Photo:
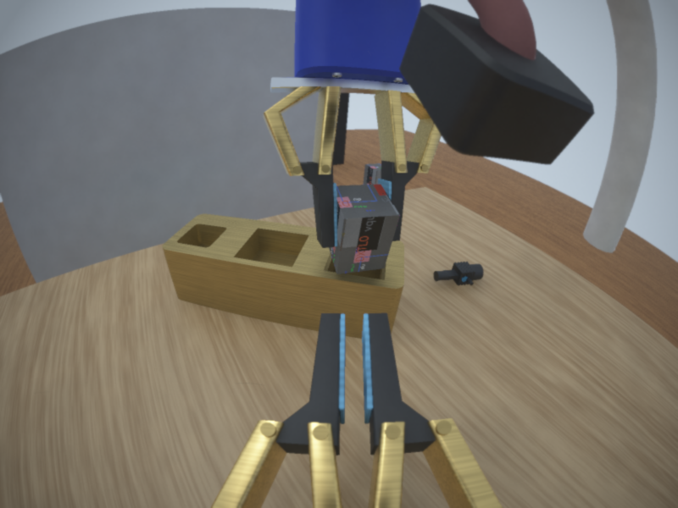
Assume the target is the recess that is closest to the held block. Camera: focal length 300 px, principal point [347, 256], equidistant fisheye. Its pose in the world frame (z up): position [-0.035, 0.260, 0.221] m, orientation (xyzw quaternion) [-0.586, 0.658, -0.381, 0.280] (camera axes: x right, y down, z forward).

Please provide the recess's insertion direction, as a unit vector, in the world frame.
[0.00, 0.00, -1.00]
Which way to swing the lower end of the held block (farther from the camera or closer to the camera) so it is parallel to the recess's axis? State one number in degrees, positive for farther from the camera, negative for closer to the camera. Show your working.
Lower end at [354, 253]
30 mm back along its center line: [361, 218]
If it were straight, that would be at [358, 212]
The difference has a component of 4.3 px closer to the camera
At about 0.71 px/mm, that's 4.3 / 0.71 = 6.1 mm
Its back end leans asin(6.1 / 30) = 12° that way, so its lower end points farther from the camera
Answer: -12
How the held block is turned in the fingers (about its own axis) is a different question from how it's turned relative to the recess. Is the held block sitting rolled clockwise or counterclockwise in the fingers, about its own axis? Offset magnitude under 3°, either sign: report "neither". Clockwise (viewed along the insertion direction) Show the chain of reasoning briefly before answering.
Across its lower end, its midline runs from [331, 256] to [376, 251]
Square in the fingers, that would run from [331, 256] to [376, 251]
So it's rolled about 0°
Answer: neither
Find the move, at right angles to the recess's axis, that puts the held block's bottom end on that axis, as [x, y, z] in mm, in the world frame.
[1.6, -3.0, 0.0]
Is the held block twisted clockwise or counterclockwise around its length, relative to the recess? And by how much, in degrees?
25° counterclockwise
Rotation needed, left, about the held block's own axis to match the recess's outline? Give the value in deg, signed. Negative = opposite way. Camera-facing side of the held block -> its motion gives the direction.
25
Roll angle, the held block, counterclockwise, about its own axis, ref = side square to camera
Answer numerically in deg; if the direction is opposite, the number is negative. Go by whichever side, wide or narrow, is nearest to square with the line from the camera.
23
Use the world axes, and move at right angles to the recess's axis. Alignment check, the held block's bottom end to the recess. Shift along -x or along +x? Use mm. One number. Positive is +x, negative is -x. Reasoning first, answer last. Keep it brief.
Move right ≈ 2.6 mm, along [-0.24, -0.97, 0.00]
Move farther from the camera ≈ 2.3 mm, along [0.97, -0.24, 0.00]
x: 2.6 × -0.24 + 2.3 × 0.97 = 1.6 mm
Answer: 1.6
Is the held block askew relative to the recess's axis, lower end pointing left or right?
Left
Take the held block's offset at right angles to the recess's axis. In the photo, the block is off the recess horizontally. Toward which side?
The left side
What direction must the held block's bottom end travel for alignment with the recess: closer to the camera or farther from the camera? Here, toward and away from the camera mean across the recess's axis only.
Farther
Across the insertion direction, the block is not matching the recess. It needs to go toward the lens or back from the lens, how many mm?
Back from the lens, 2.3 mm.
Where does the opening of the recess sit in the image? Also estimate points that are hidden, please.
[357, 258]
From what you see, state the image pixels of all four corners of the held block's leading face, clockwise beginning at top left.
[326, 239], [369, 235], [384, 268], [336, 274]
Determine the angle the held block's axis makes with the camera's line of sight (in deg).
46
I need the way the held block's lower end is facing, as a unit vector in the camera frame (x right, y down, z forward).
[-0.12, 0.69, 0.71]
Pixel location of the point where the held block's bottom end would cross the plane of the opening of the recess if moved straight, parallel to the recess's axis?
[353, 259]
